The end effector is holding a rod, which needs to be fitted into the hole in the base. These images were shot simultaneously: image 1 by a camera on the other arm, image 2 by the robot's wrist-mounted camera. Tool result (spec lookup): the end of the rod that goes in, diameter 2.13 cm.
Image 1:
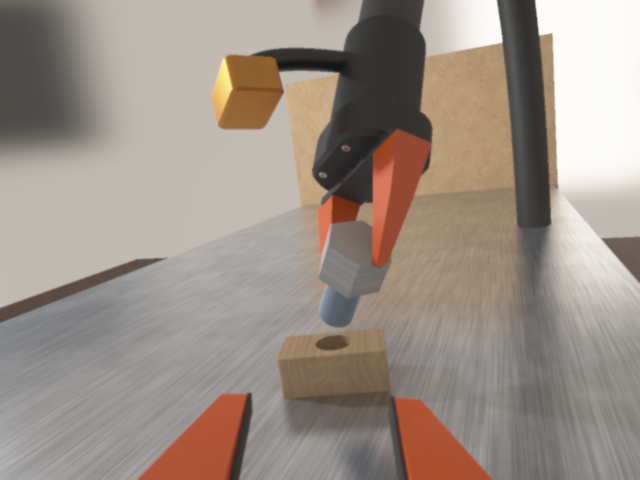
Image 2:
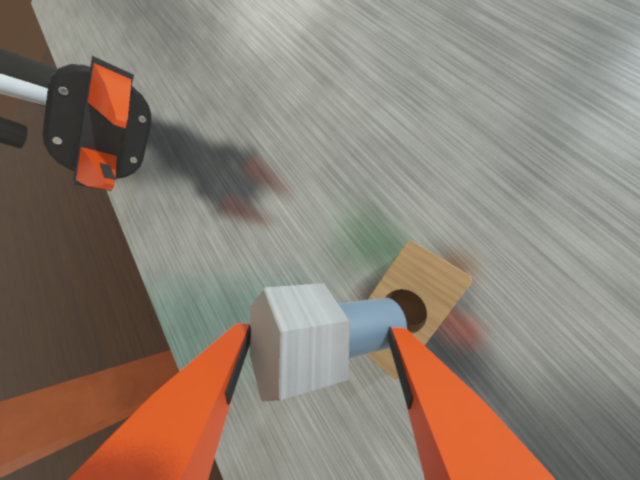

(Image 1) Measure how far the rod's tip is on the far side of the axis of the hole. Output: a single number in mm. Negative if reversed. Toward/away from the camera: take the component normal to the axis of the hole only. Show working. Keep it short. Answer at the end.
Image 1: tip at (335, 313), hole at (333, 342)
Image 2: tip at (388, 321), hole at (403, 311)
Let g be the gap along the axis, d the offset away from image 1's camera, and s the offset to the right in image 1
s ≈ 3.5 mm
In image 1 it looks 16.7 mm out along the axis: 0.92 g + 0.39 d = 16.7
In image 2 it looks -1.7 mm across the axis (right is positive): 0.98 d + 0.21 s = -1.7
Solving: g = 19.2 mm, d = -2.5 mm
=> -2.5

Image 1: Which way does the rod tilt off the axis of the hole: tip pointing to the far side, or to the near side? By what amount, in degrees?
30° to the far side

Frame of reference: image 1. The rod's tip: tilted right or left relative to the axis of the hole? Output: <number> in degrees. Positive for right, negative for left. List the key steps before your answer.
Tip at (335, 313)
50 mm back along its center line: (356, 252)
If it were straight, that would be at (325, 232)
The difference has a component of 27.1 px right
At about 1.79 px/mm, that's 27.1 / 1.79 = 15.1 mm
Its back end leans asin(15.1 / 50) = 18° that way, so its tip points left
=> -18

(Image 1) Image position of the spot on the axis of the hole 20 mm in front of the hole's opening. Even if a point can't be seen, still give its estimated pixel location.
(329, 311)

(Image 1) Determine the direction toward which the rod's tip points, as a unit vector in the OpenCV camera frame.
[-0.20, 0.75, 0.63]

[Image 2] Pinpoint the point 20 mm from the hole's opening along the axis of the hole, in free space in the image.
(396, 318)

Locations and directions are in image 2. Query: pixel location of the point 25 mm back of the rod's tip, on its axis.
(342, 330)

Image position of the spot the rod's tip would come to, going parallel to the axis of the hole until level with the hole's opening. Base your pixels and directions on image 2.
(395, 314)

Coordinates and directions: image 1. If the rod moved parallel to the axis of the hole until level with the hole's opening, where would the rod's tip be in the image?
(339, 343)
